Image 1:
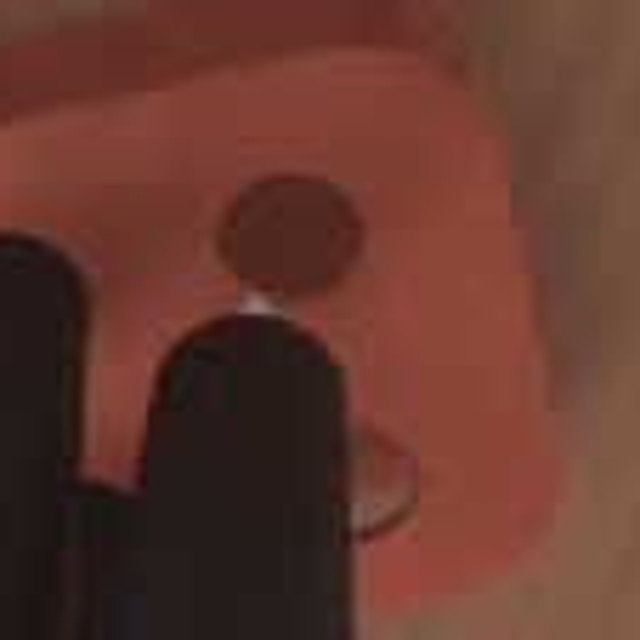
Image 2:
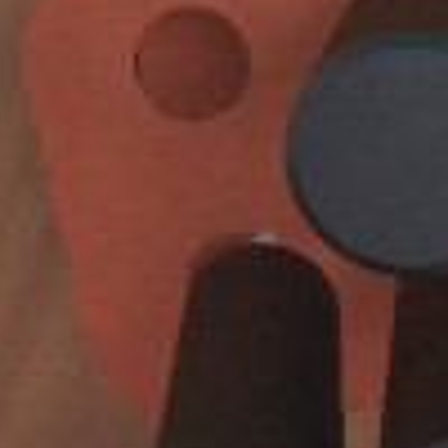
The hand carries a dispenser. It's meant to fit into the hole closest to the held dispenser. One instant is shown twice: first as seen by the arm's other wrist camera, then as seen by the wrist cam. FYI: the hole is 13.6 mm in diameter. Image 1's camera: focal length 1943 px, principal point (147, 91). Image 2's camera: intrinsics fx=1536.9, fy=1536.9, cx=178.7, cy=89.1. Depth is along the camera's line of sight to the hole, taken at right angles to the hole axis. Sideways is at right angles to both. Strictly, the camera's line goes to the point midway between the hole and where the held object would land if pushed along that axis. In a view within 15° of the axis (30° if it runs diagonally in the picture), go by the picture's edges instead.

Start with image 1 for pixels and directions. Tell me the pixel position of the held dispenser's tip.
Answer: (257, 303)

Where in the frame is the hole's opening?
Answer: (290, 240)

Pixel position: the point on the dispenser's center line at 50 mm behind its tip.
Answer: (234, 592)

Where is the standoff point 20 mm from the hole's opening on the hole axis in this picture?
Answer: (307, 355)

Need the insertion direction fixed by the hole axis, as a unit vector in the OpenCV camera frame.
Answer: [0.00, -0.39, 0.92]

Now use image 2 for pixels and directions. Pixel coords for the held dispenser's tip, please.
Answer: (267, 238)

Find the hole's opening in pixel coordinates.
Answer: (242, 288)

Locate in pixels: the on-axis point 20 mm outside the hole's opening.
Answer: (217, 343)

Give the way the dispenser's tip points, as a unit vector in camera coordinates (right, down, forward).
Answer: [0.09, -0.28, 0.96]

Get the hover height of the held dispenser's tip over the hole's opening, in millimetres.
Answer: 0 mm

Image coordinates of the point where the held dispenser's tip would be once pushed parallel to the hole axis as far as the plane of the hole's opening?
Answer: (268, 237)

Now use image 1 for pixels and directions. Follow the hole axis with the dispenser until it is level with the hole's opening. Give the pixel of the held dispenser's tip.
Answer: (257, 302)

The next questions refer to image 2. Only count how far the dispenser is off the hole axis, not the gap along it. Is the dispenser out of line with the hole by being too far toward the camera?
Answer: Yes

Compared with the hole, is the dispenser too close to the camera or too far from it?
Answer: Too close

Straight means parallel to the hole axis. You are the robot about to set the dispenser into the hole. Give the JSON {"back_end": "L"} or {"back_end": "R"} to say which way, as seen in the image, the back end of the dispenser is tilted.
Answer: {"back_end": "R"}

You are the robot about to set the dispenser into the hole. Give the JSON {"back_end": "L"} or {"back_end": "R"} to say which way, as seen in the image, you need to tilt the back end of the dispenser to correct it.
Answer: {"back_end": "L"}

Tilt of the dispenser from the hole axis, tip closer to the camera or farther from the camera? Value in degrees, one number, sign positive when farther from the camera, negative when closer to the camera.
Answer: -4.5

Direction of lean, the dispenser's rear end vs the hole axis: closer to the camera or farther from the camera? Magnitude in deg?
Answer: Farther, 4.5 deg

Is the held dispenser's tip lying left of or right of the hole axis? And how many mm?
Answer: 0 mm

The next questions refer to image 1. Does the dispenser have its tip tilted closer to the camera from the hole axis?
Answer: No

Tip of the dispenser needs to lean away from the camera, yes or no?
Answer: No
